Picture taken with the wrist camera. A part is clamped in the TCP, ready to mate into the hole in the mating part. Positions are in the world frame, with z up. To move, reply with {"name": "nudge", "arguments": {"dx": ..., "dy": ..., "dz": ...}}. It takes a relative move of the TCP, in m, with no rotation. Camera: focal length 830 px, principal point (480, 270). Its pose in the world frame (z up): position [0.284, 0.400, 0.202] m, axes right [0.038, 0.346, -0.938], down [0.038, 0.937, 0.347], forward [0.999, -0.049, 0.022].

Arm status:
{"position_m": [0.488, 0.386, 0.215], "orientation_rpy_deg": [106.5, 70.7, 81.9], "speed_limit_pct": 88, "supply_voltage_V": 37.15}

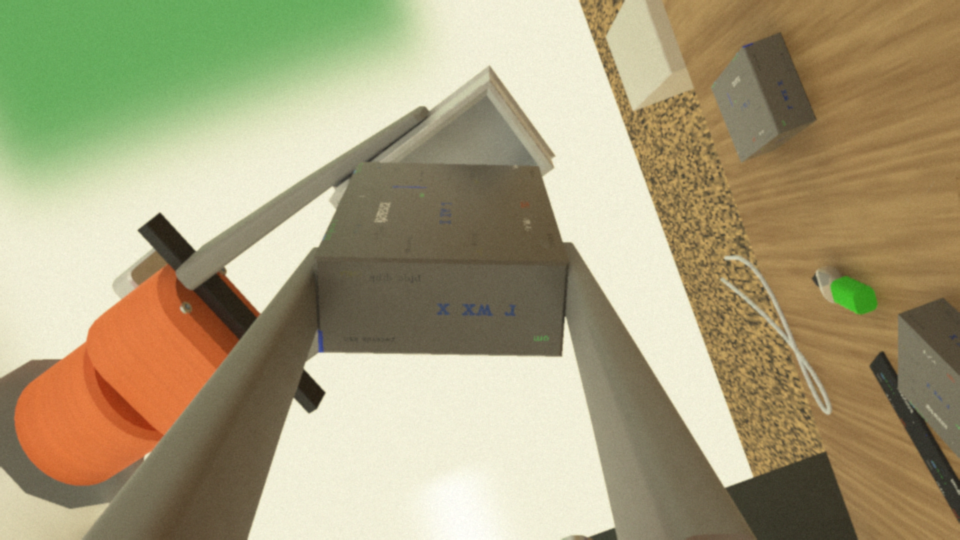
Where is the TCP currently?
[0.488, 0.386, 0.215]

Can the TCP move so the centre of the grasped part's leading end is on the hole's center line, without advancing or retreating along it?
{"name": "nudge", "arguments": {"dx": 0.001, "dy": 0.000, "dz": 0.004}}
